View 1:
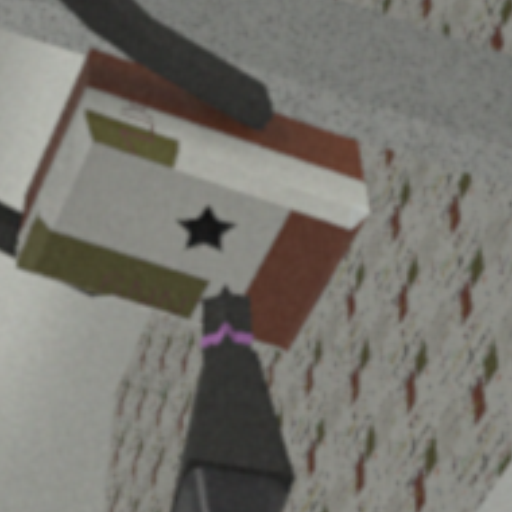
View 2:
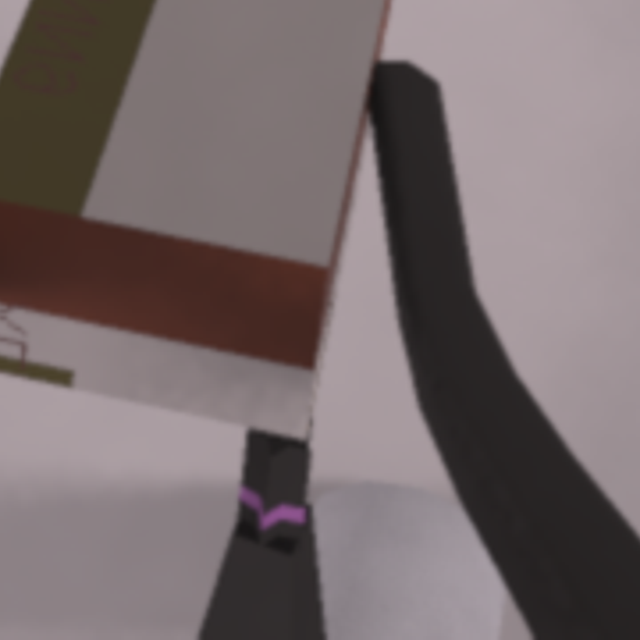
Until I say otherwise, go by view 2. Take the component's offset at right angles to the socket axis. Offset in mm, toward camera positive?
1 mm
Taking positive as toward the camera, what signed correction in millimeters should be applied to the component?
-1 mm
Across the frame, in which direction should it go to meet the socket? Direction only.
left
